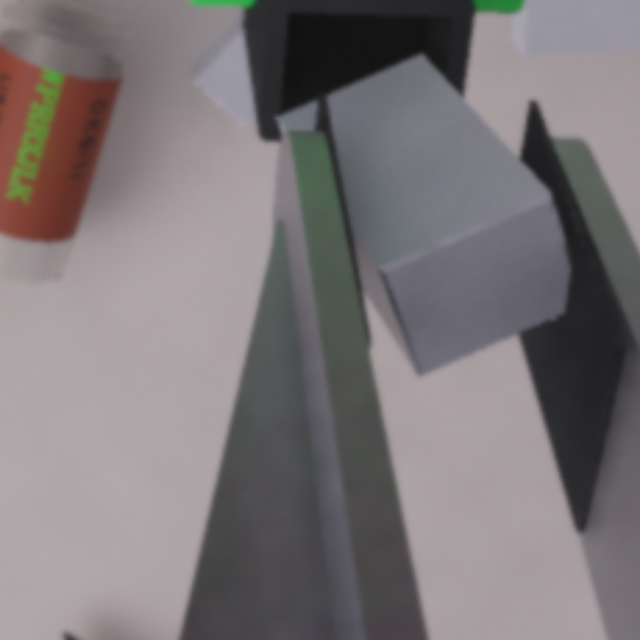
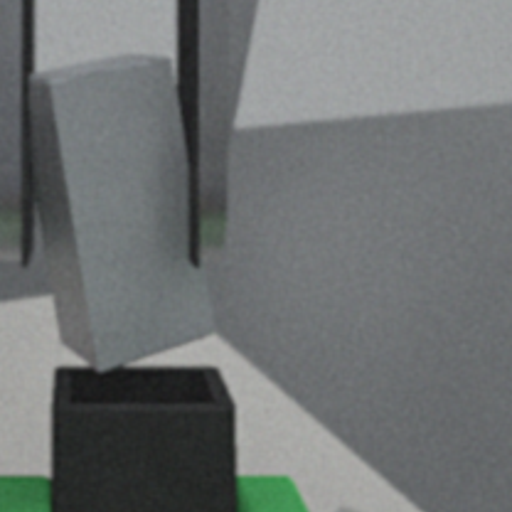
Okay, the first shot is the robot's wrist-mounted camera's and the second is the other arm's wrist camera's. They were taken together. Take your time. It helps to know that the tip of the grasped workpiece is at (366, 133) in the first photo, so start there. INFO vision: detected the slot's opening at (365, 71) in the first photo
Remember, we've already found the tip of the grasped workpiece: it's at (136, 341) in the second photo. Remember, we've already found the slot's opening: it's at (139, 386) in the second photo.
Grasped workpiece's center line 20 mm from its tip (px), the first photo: (436, 225)
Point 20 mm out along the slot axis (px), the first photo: (393, 177)
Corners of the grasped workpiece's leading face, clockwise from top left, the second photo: (61, 346), (169, 311), (215, 335), (99, 375)
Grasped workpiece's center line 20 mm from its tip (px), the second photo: (108, 169)
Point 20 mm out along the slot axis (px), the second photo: (139, 201)
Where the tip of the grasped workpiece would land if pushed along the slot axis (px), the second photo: (136, 373)
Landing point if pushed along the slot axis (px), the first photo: (361, 115)
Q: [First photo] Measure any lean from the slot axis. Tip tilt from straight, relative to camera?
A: 2.6° away from the camera.
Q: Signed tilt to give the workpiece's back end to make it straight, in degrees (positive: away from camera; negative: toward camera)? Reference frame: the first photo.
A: +2.6°
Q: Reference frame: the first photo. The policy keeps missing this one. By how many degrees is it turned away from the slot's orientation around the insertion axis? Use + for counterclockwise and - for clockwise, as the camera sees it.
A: 23.0°
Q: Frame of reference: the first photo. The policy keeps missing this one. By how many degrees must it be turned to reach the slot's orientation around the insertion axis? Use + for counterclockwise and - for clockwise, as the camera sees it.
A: -23.0°
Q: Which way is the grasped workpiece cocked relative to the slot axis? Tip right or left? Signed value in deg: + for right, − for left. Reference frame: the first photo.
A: -10.8
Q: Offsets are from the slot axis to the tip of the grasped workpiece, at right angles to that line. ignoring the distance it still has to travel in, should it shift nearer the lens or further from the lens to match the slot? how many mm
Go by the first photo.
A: nearer the lens, 4.3 mm
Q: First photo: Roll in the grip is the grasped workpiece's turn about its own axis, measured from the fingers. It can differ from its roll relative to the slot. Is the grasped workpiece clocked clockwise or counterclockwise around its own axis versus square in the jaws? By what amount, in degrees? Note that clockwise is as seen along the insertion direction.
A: Counterclockwise, 23.4°
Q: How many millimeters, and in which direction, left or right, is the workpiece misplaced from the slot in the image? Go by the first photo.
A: 1.3 mm, left
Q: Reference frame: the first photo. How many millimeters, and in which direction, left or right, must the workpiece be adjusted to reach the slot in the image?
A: 1.3 mm, right
